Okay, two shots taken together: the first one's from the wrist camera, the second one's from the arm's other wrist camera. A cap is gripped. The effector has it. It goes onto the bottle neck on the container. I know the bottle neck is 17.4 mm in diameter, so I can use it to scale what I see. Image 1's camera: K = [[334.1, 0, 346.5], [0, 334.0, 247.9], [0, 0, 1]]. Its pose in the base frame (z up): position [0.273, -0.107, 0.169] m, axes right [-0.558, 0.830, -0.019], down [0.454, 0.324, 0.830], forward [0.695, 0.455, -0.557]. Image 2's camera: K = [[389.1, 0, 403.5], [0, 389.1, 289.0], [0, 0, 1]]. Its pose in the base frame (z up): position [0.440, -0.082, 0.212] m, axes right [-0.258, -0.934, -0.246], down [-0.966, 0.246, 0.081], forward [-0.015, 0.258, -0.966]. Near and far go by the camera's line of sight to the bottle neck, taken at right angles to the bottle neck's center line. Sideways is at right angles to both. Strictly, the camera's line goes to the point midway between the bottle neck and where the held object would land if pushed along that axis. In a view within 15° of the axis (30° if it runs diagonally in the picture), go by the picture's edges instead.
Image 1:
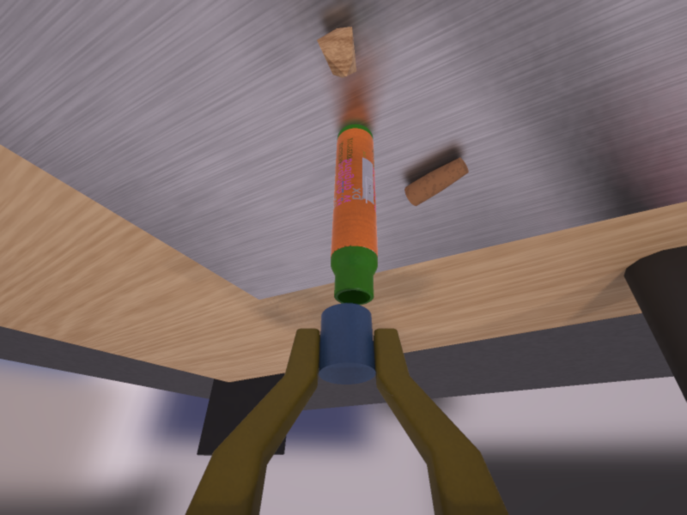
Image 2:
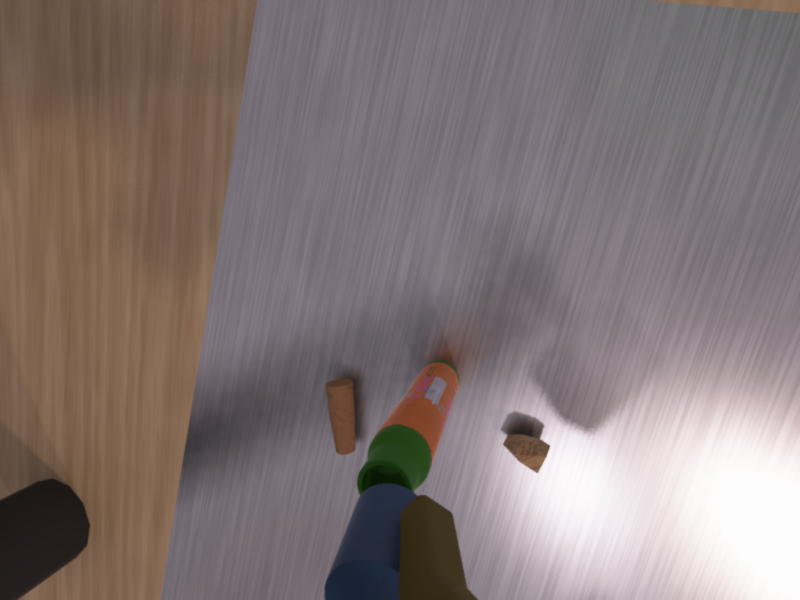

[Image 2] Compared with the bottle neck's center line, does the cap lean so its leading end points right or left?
Left

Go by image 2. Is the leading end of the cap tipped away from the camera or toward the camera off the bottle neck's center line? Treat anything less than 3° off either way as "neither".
Toward

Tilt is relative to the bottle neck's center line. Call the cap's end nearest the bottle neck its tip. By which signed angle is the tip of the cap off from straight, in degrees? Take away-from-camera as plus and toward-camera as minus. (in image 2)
-4°
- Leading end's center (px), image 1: [346, 316]
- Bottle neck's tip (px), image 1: [353, 297]
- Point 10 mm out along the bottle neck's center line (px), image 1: [353, 319]
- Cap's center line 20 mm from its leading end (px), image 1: [347, 364]
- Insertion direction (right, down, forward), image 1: [0.02, -0.83, 0.56]
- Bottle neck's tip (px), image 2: [383, 488]
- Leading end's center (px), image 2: [392, 516]
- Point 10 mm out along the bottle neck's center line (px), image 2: [373, 508]
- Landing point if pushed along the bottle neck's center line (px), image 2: [402, 493]
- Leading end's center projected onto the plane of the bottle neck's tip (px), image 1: [346, 292]

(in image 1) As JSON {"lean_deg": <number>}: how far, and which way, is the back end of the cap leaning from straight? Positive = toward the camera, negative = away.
{"lean_deg": 8}

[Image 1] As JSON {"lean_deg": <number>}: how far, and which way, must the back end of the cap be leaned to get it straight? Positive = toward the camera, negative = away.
{"lean_deg": -8}
